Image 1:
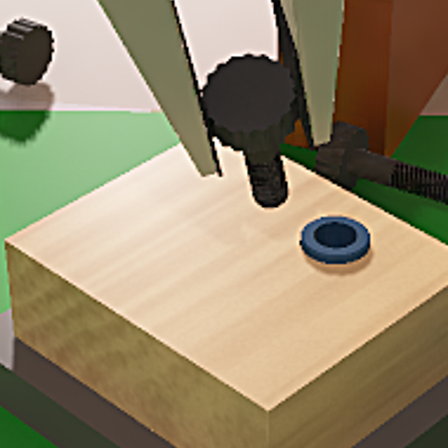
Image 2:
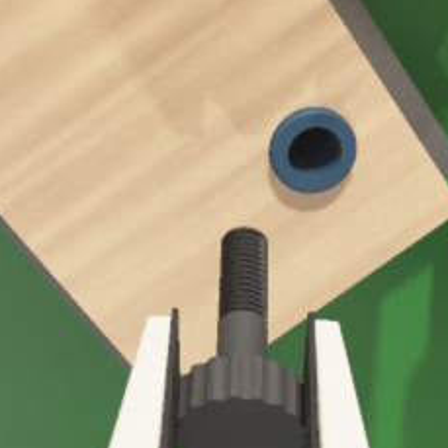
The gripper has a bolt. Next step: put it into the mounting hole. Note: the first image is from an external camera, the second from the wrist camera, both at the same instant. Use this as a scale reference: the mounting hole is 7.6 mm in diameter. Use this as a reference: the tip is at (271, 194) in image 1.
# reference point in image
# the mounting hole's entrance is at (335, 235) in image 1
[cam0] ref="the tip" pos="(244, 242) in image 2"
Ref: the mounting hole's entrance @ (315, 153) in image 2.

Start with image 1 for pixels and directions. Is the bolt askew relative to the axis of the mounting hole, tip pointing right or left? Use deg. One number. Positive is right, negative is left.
6

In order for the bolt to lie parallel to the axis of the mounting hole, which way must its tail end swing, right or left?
Right

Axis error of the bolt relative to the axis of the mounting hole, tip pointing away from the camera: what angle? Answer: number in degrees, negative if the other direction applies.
24

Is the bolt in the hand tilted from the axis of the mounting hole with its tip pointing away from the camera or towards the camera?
Away

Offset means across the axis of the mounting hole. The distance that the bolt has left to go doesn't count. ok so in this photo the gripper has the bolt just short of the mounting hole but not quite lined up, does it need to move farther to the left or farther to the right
farther to the right

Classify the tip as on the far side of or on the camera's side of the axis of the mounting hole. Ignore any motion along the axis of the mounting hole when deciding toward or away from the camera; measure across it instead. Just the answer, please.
Camera's side
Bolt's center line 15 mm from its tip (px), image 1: (259, 144)
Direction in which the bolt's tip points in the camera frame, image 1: [0.07, 0.50, 0.86]
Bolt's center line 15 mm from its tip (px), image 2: (242, 334)
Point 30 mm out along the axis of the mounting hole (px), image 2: (383, 239)
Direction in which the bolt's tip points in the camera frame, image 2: [0.03, -0.69, 0.73]
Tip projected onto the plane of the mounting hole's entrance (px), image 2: (223, 199)
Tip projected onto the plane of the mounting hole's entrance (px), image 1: (270, 264)

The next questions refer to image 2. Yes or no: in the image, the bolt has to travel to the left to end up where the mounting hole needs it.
No

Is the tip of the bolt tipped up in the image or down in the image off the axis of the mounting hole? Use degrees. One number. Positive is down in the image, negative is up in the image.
-21

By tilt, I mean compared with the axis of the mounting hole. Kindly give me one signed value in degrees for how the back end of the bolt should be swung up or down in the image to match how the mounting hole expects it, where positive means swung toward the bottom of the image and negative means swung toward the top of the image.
-21°
